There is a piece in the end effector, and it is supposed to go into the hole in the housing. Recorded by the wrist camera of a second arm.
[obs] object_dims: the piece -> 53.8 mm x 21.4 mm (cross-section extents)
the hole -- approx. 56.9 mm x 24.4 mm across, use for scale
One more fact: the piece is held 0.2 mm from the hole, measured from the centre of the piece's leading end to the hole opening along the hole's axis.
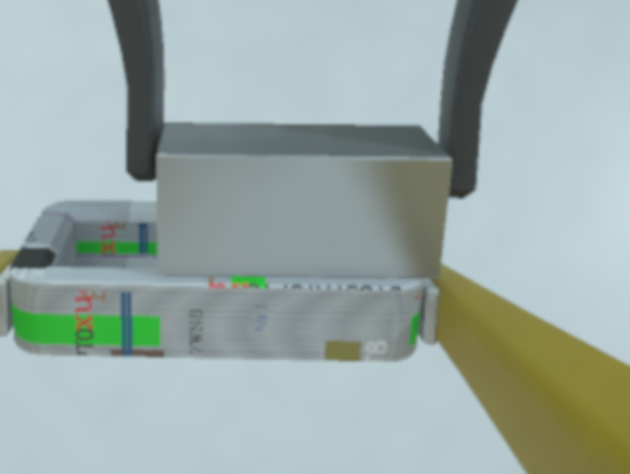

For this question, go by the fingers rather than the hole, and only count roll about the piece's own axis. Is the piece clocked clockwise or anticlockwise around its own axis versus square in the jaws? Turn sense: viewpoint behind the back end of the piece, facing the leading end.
anticlockwise
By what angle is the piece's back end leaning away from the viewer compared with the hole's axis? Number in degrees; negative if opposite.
0
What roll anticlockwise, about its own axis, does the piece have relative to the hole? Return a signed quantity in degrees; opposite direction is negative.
1
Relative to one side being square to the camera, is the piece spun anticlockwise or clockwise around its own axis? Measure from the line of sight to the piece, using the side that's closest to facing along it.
anticlockwise
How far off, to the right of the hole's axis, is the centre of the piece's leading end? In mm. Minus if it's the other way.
19.9
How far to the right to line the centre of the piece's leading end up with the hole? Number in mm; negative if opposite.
-19.9
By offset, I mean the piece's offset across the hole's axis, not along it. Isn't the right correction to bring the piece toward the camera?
No
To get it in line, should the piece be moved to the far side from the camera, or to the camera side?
To the far side from the camera, 5.5 mm.
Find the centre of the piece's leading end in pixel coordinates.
[292, 252]
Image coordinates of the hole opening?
[197, 238]
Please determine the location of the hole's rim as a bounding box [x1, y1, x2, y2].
[51, 212, 339, 267]
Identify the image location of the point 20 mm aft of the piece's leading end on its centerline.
[297, 160]
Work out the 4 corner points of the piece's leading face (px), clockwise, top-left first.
[164, 229], [411, 232], [439, 279], [157, 276]
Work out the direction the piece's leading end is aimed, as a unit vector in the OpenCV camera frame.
[-0.01, 0.96, 0.29]
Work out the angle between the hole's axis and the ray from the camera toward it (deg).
65°
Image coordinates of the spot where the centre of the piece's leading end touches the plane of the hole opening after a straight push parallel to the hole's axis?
[292, 253]
